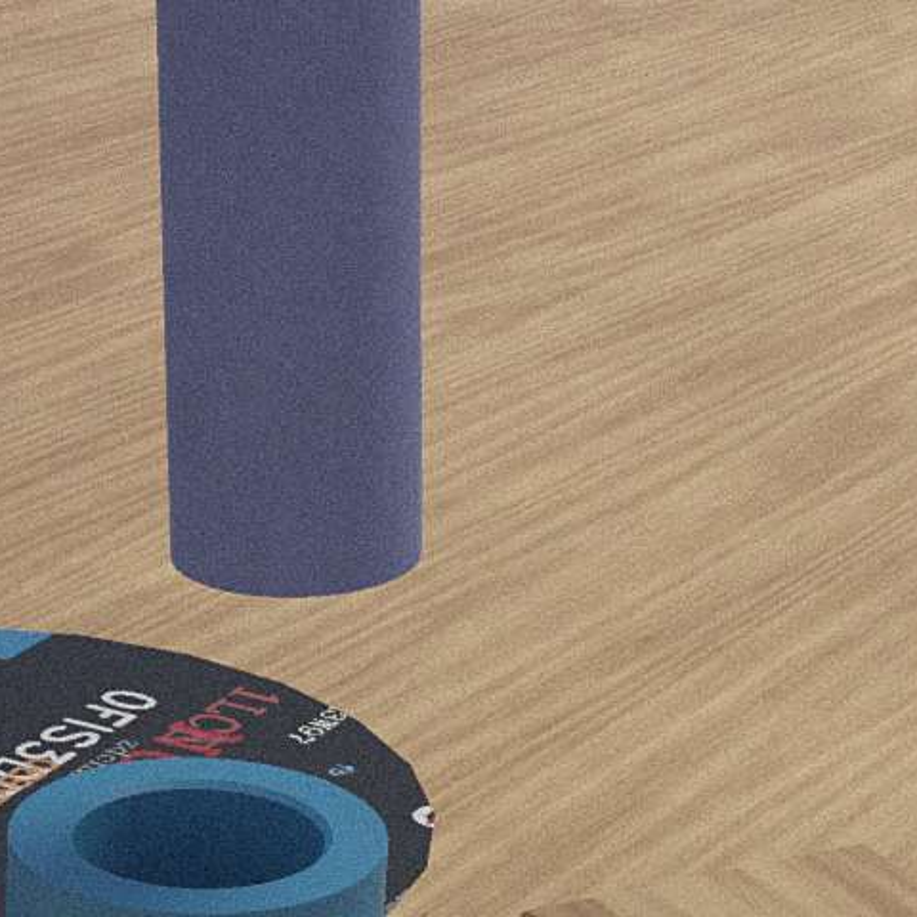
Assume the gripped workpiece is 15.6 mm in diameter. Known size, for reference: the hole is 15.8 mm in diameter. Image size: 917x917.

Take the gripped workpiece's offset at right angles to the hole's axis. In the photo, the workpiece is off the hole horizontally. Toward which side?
The right side
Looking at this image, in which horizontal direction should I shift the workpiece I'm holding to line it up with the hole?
To the left.
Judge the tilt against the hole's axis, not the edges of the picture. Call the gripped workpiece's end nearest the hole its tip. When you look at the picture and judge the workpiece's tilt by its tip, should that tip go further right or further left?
The tip should go further left.
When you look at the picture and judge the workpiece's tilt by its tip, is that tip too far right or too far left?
The tip is too far right.
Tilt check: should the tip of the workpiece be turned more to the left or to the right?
left
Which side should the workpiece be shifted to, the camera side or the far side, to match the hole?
The camera side, 0.9 mm.
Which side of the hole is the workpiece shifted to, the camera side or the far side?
The far side, 0.9 mm.
